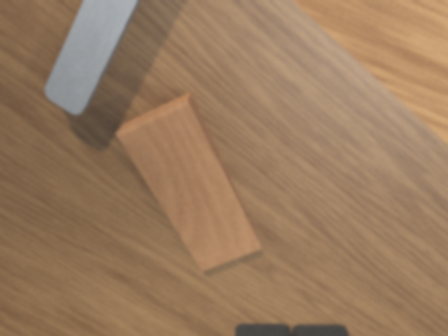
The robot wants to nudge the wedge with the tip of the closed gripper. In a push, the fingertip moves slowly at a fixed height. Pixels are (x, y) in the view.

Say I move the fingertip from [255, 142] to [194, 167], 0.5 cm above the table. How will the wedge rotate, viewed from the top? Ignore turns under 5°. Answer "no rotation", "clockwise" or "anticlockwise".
no rotation
